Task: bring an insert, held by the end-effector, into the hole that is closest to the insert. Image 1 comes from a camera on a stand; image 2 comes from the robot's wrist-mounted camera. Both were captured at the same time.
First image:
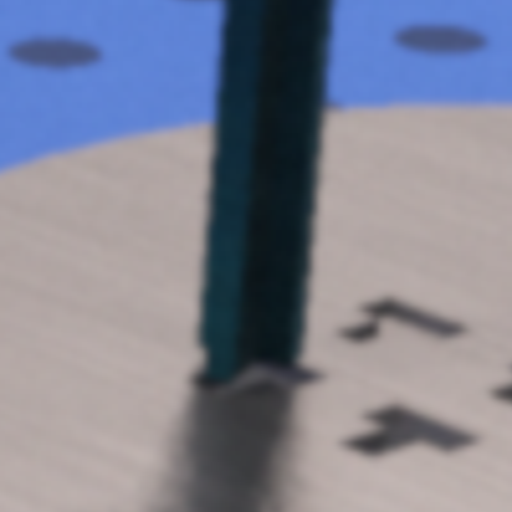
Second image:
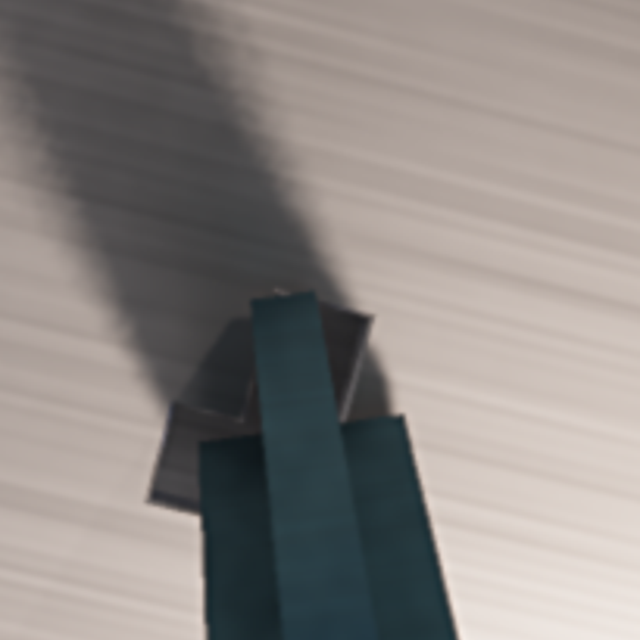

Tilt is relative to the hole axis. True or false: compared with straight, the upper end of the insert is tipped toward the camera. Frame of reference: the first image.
True

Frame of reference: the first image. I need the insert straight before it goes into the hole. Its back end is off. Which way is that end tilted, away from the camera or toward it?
Toward the camera.

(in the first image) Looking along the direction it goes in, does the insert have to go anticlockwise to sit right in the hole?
No

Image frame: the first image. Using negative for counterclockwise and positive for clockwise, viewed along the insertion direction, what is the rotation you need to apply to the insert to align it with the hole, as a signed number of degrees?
+23°

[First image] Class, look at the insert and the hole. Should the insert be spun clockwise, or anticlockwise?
clockwise

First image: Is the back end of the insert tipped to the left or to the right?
right

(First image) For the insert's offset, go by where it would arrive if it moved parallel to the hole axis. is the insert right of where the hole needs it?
no

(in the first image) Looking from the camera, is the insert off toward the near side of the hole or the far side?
Near side

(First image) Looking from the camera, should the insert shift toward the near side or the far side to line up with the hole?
Far side

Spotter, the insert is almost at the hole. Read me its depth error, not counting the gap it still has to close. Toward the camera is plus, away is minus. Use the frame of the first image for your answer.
+1 mm
